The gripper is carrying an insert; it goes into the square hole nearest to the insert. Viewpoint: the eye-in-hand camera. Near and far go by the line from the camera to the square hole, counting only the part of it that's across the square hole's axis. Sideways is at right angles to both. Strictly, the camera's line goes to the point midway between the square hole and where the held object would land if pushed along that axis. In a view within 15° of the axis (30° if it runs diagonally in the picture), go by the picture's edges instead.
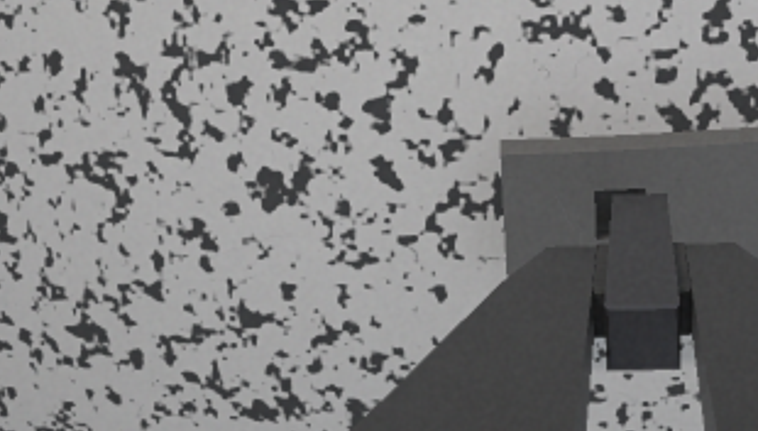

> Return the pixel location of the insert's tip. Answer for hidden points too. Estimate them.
(640, 219)

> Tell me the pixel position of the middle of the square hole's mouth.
(620, 214)

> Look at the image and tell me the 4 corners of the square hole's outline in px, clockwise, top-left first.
(594, 190), (646, 188), (647, 236), (596, 239)

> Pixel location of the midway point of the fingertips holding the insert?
(641, 264)

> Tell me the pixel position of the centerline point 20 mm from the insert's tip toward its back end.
(641, 260)

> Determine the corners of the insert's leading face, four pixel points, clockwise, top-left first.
(615, 196), (664, 195), (665, 241), (616, 242)

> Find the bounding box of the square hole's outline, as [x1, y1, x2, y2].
[594, 188, 647, 239]

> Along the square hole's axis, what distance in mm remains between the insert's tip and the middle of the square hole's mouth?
12.4 mm

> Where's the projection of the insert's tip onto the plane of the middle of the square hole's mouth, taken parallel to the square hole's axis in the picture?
(630, 199)

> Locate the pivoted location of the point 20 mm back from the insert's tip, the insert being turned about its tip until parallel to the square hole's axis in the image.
(659, 257)

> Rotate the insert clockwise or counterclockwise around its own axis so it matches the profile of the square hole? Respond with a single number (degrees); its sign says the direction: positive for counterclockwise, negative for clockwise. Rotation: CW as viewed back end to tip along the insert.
0

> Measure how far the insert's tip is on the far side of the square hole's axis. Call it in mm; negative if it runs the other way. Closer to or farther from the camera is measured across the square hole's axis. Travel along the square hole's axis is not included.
-1.8

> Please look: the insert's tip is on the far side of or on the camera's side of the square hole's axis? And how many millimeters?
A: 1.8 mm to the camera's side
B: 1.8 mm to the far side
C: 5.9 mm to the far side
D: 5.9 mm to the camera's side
A

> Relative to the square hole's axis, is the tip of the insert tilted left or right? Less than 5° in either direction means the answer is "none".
right
